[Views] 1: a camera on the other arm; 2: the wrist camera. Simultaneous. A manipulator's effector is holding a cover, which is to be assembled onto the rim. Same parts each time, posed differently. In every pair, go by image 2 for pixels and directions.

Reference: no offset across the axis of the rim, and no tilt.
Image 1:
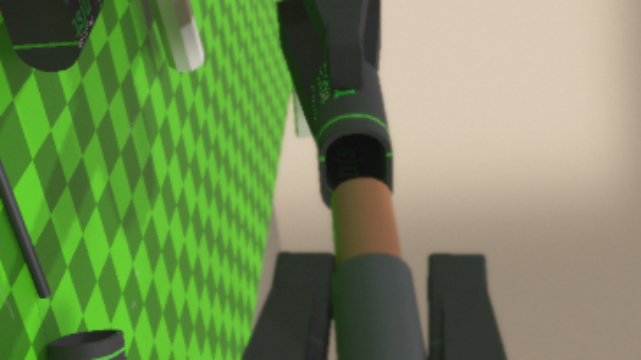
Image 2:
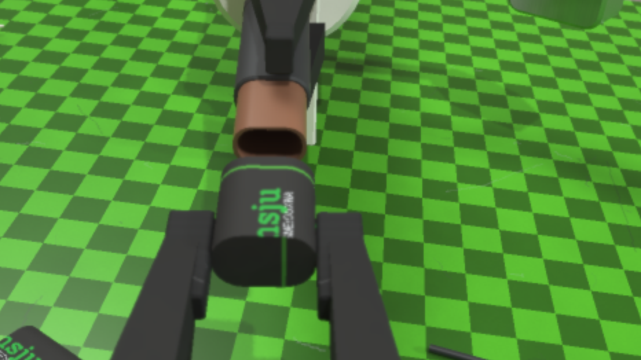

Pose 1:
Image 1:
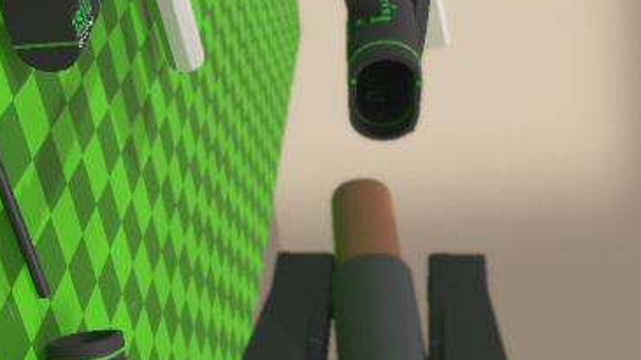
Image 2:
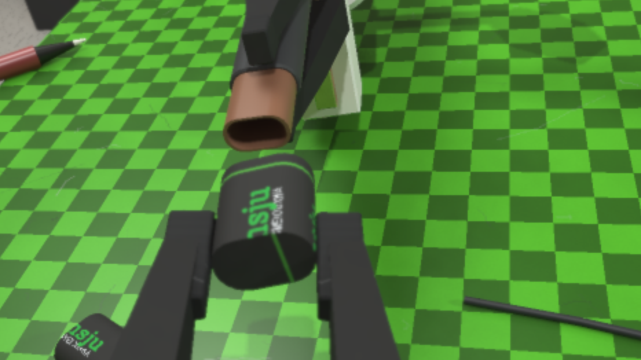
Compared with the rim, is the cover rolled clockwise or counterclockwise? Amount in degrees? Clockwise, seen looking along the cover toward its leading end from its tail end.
counterclockwise, 3°

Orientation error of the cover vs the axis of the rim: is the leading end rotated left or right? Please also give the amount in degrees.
left, 3°

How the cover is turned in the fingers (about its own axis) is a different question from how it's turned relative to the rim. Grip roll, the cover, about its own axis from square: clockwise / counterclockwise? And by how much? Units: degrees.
counterclockwise, 16°

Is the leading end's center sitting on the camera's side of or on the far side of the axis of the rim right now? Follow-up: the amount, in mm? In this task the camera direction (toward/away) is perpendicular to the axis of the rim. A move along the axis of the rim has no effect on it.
camera's side, 9.3 mm
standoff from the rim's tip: 27.7 mm
